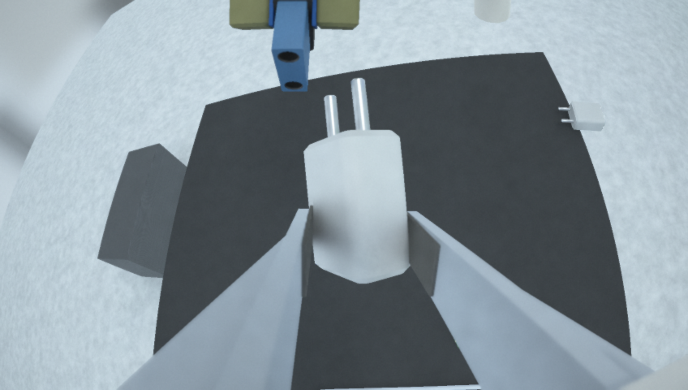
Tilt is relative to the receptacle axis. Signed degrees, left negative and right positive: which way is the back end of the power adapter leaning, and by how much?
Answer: +7°
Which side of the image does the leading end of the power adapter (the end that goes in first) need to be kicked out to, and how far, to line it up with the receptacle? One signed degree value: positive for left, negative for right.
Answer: -7°
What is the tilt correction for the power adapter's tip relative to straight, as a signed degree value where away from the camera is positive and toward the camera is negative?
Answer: +9°
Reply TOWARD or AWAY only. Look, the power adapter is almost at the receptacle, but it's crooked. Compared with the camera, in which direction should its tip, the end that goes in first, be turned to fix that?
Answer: AWAY
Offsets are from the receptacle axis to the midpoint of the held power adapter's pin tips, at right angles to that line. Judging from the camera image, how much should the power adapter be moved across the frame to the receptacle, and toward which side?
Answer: 16.9 mm toward the left
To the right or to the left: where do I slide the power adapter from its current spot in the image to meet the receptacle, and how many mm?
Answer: To the left, 16.9 mm
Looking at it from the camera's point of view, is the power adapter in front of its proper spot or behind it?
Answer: behind
